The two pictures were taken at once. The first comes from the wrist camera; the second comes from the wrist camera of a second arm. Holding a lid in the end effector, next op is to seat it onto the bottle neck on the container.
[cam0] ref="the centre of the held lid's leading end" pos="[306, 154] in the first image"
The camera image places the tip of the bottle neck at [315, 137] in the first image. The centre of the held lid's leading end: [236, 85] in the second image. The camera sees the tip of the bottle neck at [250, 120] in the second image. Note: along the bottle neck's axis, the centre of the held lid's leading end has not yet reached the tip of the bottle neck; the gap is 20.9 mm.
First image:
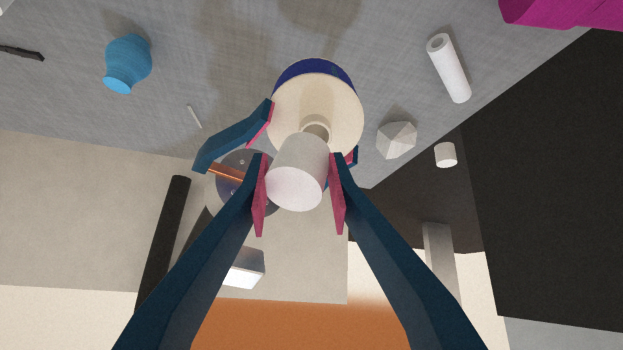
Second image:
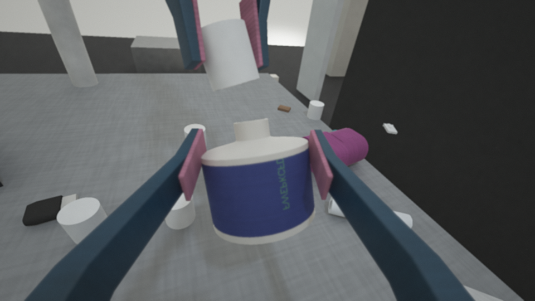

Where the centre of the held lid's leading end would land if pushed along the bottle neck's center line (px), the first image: [306, 135]
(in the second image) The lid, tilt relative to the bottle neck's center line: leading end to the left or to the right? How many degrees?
8.5 degrees right
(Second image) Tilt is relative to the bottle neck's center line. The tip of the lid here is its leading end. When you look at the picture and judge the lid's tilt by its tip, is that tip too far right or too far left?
The tip is too far right.
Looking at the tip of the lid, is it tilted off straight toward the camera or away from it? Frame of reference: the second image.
Away
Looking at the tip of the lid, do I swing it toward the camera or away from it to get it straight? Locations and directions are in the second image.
Toward
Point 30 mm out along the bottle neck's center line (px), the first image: [316, 165]
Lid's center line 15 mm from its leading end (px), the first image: [299, 171]
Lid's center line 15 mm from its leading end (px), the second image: [227, 57]
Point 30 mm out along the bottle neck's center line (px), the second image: [242, 68]
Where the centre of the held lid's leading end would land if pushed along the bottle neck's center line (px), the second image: [242, 121]
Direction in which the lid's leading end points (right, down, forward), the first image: [0.19, -0.65, 0.74]
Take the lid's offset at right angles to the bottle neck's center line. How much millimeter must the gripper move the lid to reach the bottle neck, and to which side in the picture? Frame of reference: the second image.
5.0 mm to the right
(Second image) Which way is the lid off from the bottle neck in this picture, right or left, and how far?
Left, 5.0 mm
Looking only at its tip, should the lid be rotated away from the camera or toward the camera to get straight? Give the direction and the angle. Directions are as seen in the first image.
Away from the camera, 3.5°
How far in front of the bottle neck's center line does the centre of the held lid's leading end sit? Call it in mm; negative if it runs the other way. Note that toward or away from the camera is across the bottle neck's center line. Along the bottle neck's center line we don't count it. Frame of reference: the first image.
0.9
